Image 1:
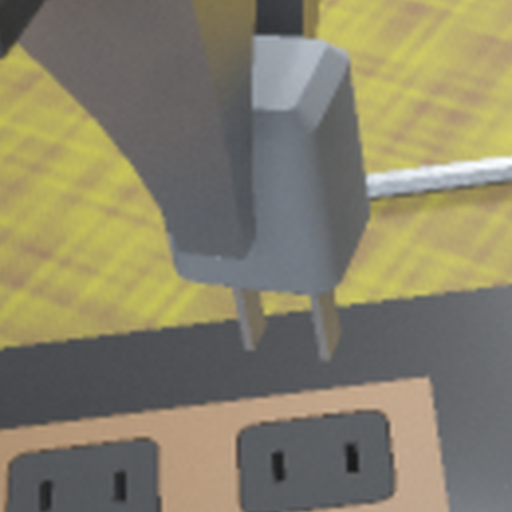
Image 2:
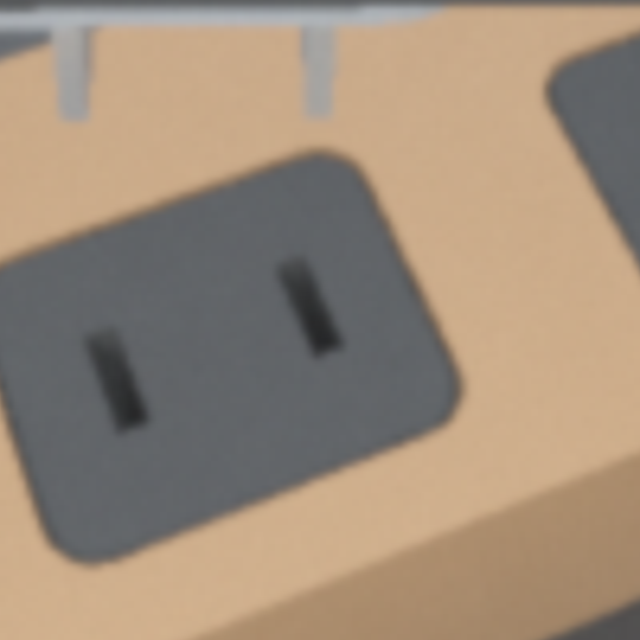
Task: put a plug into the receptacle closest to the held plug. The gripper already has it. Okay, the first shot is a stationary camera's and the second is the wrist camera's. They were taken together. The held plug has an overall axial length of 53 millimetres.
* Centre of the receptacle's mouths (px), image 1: [315, 462]
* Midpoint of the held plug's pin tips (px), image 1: [293, 343]
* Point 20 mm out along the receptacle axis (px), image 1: [301, 382]
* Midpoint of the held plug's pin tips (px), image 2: [197, 72]
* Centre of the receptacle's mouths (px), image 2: [214, 342]
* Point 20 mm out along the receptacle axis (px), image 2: [201, 164]
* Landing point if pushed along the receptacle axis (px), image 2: [216, 342]
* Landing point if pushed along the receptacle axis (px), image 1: [314, 461]
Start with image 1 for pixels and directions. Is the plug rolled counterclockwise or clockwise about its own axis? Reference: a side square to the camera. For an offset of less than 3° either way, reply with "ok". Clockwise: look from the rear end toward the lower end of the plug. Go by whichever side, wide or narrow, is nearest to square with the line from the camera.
Clockwise
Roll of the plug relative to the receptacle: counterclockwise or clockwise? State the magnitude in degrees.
Clockwise, 21°
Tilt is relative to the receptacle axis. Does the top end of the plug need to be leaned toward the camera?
Yes
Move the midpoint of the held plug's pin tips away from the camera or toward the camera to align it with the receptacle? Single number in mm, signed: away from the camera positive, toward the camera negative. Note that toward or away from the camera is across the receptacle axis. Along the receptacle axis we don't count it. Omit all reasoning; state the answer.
-0.1
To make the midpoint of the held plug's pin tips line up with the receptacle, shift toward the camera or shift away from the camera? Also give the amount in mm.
Toward, 0.1 mm
